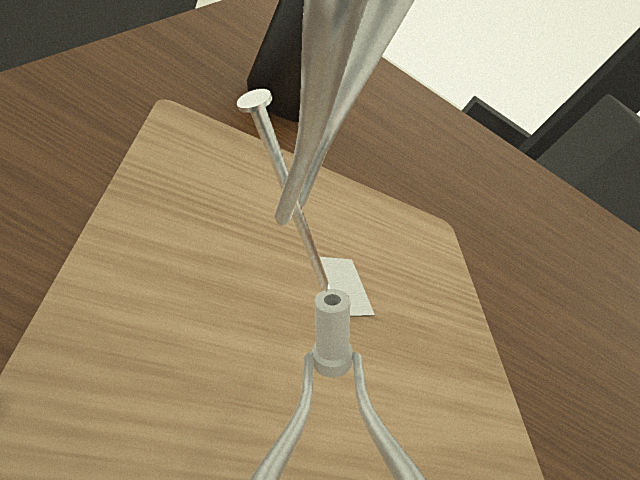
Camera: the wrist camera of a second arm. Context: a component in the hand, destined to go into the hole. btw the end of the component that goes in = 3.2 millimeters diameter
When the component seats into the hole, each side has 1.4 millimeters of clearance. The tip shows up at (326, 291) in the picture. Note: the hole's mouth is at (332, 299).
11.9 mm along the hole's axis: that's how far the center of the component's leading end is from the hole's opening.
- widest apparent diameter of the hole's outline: 17 px
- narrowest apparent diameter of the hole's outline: 11 px
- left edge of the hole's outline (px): (323, 299)
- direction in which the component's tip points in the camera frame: [0.23, 0.66, 0.71]
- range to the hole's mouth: 14.3 cm
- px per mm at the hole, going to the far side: 1.9
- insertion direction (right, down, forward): [0.02, 0.84, 0.54]
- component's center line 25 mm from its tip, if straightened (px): (326, 221)
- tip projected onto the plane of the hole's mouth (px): (327, 319)
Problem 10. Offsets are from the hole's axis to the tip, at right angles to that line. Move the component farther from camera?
Yes
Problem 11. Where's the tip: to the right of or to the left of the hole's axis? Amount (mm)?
1.8 mm left
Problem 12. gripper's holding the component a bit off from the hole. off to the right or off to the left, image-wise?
to the left
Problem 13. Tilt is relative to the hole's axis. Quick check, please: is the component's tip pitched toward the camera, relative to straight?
No
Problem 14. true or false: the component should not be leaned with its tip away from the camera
true
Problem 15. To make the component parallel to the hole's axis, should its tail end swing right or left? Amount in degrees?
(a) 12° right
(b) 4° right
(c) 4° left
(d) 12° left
a
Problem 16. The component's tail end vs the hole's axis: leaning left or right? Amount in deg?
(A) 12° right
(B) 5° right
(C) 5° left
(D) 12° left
D
